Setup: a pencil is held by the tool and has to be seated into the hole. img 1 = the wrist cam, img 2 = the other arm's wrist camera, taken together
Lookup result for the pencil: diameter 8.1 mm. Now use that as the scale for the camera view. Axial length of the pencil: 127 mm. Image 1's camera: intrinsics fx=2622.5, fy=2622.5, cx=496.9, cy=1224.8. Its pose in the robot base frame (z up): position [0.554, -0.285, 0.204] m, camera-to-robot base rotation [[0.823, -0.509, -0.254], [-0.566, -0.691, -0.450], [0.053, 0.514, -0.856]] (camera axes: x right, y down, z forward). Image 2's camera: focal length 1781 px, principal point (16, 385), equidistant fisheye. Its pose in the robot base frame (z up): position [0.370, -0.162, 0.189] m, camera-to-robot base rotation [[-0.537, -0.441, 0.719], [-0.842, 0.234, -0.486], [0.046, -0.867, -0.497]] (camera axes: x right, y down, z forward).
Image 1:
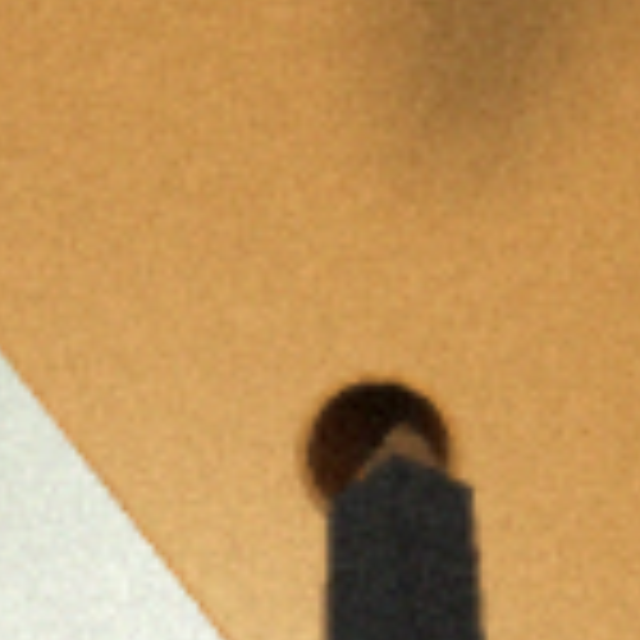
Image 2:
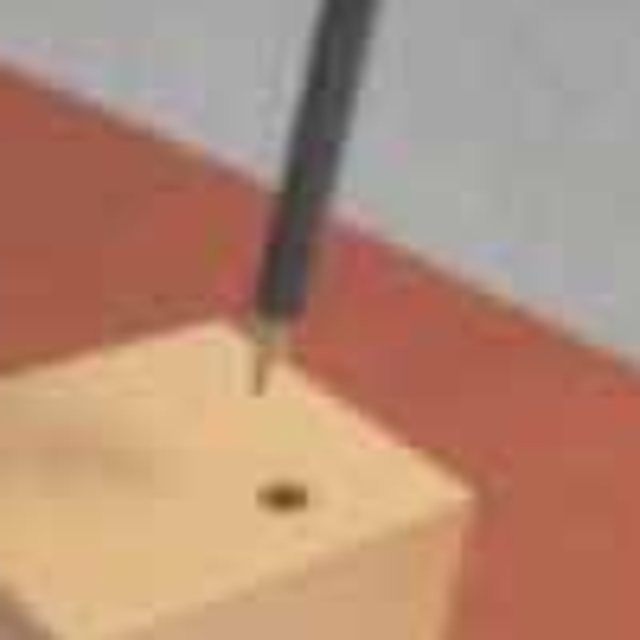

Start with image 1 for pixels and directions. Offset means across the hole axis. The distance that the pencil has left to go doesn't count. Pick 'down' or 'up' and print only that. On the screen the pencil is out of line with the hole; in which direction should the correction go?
down
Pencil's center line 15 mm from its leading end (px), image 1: (405, 539)
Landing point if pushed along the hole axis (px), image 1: (397, 360)
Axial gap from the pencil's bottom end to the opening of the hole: 16.1 mm
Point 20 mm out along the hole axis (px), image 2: (297, 378)

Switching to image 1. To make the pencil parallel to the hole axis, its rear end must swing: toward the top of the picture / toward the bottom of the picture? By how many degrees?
6 degrees up

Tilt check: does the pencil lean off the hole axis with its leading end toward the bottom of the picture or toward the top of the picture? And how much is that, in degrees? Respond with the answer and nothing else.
6 degrees up
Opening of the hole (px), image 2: (281, 494)
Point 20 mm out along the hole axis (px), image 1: (385, 555)
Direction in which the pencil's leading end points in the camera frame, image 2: [-0.15, 0.85, 0.51]

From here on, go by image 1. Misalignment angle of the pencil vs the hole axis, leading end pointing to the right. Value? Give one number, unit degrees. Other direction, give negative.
+1
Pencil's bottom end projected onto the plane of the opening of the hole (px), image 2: (243, 488)
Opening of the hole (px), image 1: (379, 456)
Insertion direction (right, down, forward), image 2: [-0.05, 0.87, 0.50]
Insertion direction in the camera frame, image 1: [-0.05, -0.51, 0.86]
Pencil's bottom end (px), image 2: (256, 395)

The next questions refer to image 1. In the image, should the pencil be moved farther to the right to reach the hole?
No
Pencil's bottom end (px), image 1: (403, 430)

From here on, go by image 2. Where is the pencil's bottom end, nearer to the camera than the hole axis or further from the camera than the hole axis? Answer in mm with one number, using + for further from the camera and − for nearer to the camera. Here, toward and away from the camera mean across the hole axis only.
+0.3
